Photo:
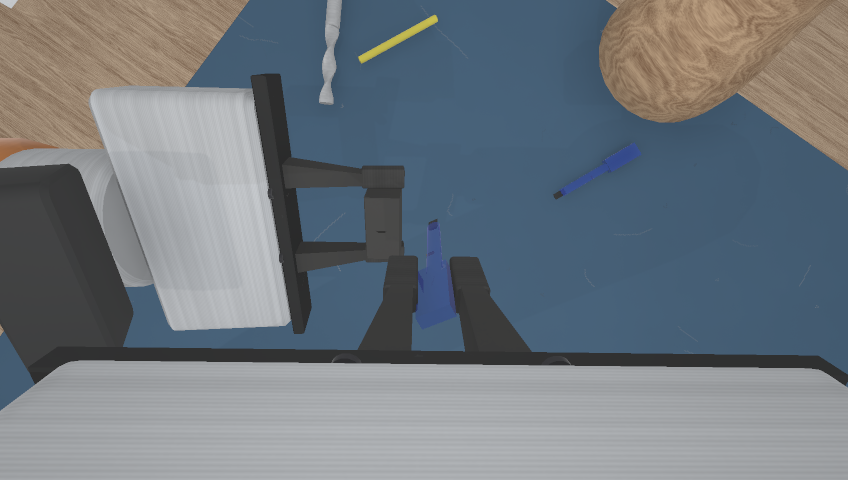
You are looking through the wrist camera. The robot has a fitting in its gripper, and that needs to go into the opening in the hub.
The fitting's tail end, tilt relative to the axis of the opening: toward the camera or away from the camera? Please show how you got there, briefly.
Tip at (433, 221)
50 mm back along its center line: (434, 278)
If it were straight, that would be at (439, 284)
The difference has a component of 5.3 px toward the camera
At about 2.66 px/mm, that's 5.3 / 2.66 = 2.0 mm
Its tail end leans asin(2.0 / 50) = 2° that way, so its tip points away from the camera
So: Toward
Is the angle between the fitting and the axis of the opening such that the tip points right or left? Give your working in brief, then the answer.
Tip at (433, 221)
50 mm back along its center line: (434, 278)
If it were straight, that would be at (439, 284)
The difference has a component of 5.0 px left
At about 3.13 px/mm, that's 5.0 / 3.13 = 1.6 mm
Its tail end leans asin(1.6 / 50) = 2° that way, so its tip points right
So: Right
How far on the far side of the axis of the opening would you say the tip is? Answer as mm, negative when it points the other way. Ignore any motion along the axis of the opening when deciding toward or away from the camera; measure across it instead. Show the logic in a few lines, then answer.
Tip at (433, 221), opening at (381, 232)
Gap along the axis ≈ 10.3 mm
Pushed straight in, it lands at (432, 212)
Its miss has a component of 23.5 px toward the camera
Scale that way ≈ 1.92 px/mm
Offset = 23.5 / 1.92 = 12.2 mm
So: -12.2
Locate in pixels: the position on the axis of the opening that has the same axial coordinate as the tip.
(379, 241)
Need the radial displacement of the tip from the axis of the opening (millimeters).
26.5 mm
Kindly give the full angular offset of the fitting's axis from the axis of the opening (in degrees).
3 degrees
